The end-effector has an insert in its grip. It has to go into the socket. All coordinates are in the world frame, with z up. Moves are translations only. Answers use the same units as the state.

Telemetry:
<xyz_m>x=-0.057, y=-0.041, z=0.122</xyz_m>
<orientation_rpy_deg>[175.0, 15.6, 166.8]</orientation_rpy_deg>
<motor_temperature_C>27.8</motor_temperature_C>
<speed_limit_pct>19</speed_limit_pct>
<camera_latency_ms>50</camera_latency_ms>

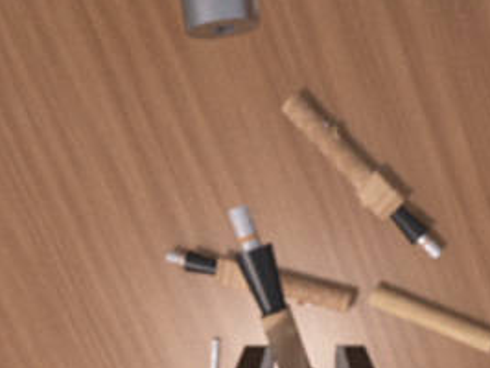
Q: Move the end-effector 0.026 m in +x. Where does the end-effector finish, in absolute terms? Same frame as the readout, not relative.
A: x=-0.031, y=-0.041, z=0.122
